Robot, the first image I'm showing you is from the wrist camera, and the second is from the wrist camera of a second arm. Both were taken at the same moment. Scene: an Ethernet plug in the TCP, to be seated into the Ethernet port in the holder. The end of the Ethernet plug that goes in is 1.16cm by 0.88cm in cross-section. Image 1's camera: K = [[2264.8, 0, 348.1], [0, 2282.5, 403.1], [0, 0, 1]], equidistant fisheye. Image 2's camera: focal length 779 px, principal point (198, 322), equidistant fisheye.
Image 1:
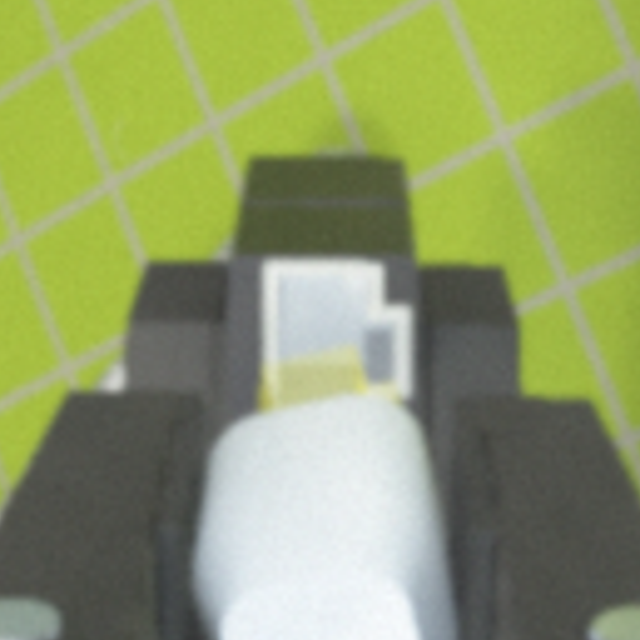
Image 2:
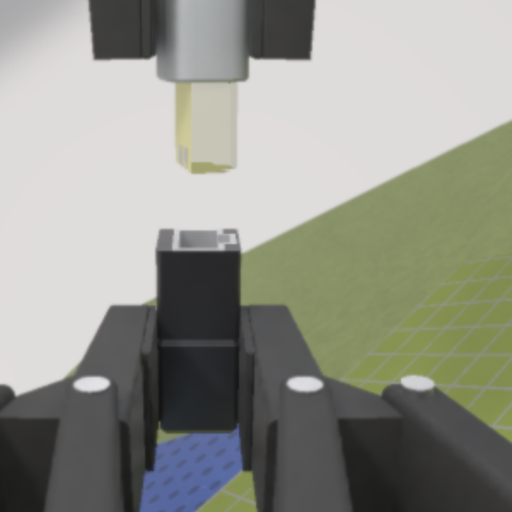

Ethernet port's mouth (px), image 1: (322, 351)
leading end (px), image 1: (328, 428)
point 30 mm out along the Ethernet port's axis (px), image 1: (318, 493)
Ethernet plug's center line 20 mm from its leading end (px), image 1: (327, 535)
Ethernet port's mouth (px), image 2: (198, 239)
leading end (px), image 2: (201, 167)
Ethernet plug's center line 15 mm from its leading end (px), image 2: (201, 80)
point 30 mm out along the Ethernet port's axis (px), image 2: (198, 68)
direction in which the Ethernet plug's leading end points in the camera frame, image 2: [0.00, 0.93, 0.36]
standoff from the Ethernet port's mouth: 13.1 mm
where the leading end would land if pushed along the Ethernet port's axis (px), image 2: (201, 241)
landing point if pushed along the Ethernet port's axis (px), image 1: (329, 371)
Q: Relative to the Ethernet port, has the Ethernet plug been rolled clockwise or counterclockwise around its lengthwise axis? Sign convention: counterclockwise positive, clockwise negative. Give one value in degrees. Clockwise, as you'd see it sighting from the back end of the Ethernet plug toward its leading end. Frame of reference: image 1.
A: 14
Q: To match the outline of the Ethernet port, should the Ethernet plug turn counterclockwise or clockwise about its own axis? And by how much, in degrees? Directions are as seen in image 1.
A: 14° clockwise
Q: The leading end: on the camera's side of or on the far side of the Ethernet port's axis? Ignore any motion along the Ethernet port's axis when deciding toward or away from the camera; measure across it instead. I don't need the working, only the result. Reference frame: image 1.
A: far side
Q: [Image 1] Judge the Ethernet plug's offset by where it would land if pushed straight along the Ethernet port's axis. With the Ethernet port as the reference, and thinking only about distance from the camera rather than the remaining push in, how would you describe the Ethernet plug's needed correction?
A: Closer to the camera
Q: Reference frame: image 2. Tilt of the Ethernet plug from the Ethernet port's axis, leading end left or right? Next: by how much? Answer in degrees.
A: 0°
